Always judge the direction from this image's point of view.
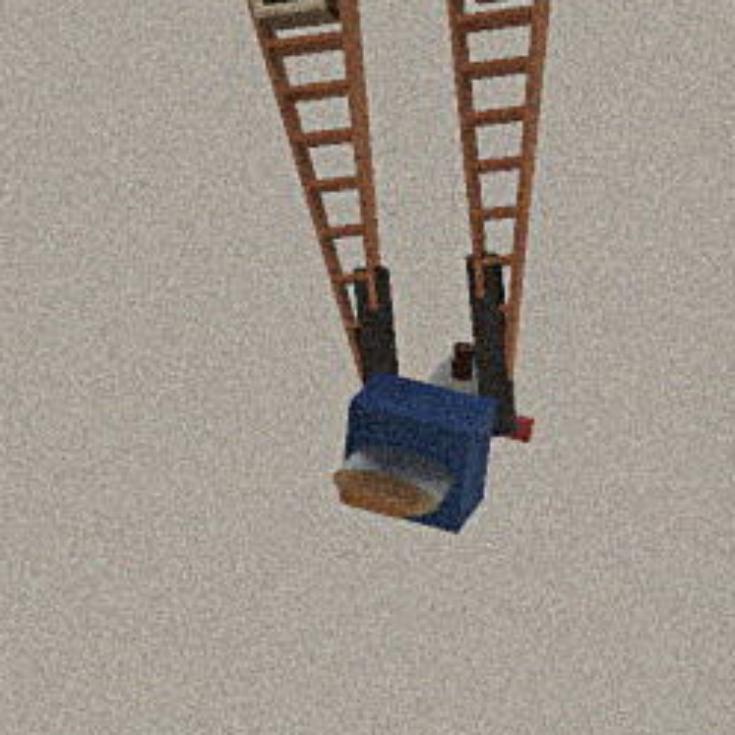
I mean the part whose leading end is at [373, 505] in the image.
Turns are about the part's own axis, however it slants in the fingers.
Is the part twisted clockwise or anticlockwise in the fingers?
Clockwise
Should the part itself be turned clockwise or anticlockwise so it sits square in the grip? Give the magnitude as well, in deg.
17.0° anticlockwise
